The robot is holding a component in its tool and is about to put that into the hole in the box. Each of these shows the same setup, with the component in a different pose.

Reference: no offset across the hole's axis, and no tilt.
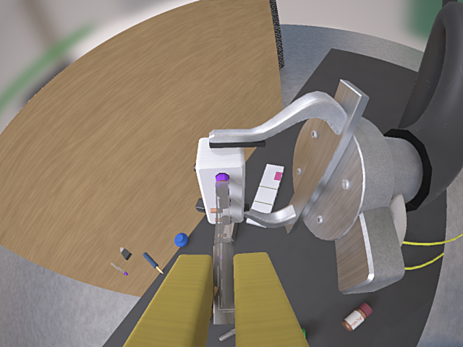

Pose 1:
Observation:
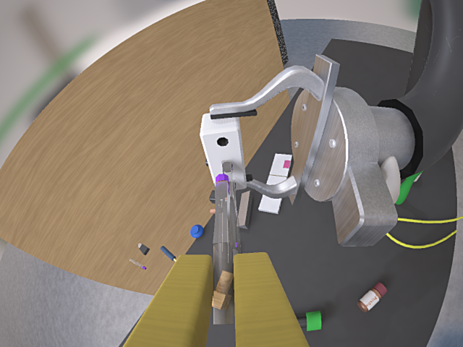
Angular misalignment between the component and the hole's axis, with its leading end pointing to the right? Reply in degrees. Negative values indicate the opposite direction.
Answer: 0

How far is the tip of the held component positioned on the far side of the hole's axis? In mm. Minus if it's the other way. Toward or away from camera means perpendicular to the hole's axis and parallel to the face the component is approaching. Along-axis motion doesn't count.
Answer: 0

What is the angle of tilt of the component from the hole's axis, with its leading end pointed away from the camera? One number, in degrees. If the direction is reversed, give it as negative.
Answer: 0

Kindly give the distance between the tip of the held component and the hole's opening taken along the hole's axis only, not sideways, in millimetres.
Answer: 25 mm

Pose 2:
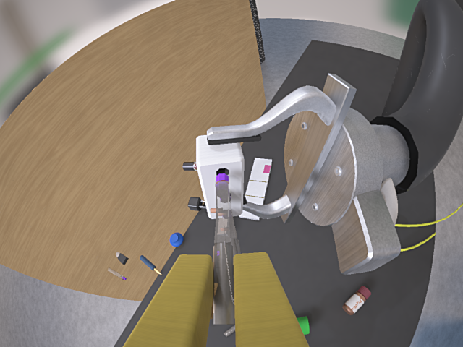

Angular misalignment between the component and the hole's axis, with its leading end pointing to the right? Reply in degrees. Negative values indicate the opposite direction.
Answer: 6

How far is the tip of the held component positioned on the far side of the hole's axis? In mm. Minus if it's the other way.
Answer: -1

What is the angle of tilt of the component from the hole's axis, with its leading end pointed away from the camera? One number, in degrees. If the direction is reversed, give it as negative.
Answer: 1

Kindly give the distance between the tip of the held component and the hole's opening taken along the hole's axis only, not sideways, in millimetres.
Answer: 4 mm

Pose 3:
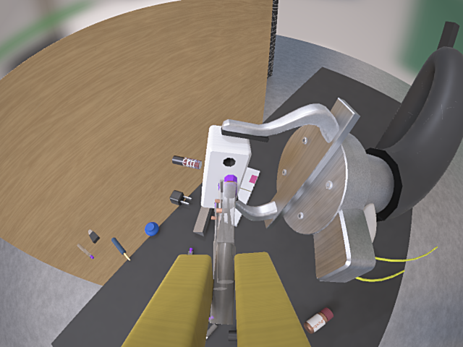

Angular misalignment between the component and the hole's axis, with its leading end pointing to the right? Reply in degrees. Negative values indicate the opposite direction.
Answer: 5

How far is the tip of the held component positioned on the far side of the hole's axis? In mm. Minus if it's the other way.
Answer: -2

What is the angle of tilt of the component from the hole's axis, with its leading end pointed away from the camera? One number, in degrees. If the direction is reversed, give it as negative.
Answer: 1

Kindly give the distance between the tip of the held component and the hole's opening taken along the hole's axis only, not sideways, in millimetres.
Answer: 12 mm

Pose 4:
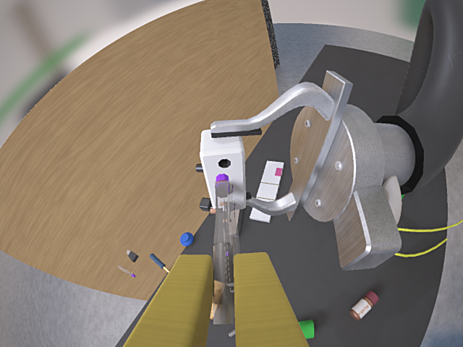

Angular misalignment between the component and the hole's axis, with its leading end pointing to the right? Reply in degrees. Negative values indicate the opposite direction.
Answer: 2

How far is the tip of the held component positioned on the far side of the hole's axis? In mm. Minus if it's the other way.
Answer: -2

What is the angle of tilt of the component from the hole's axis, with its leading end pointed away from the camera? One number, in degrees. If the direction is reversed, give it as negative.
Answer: -1

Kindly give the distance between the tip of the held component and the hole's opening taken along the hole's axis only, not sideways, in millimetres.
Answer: 11 mm

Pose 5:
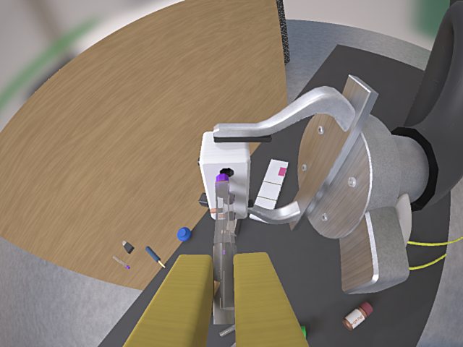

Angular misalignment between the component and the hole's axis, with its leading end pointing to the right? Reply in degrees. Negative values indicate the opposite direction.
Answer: -1

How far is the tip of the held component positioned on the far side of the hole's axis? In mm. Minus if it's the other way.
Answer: 3

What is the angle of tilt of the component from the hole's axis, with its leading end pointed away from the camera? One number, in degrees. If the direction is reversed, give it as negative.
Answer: 2

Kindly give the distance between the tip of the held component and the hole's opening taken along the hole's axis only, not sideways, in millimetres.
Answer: 0 mm

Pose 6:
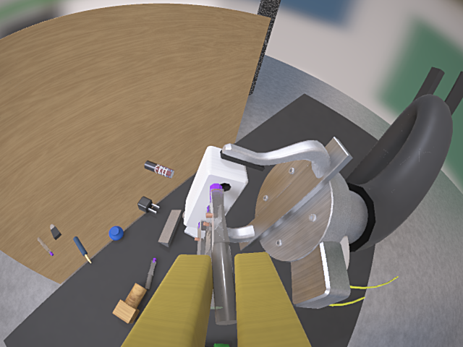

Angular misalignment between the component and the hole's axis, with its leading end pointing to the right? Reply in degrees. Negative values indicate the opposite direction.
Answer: -2

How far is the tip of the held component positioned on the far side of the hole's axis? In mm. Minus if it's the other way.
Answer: -3

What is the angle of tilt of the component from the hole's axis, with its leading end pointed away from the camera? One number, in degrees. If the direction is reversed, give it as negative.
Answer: 6

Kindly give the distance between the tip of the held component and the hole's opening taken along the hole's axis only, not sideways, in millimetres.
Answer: 3 mm

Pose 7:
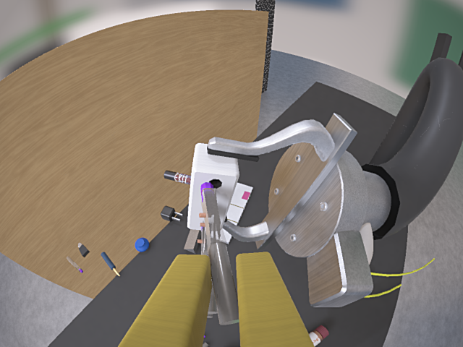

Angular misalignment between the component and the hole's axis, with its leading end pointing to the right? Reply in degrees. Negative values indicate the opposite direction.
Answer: -8

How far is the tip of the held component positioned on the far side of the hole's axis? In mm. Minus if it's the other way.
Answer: 1

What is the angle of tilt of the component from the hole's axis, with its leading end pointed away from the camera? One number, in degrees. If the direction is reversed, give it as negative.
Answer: 4

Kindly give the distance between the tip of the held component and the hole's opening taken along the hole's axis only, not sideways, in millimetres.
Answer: 1 mm
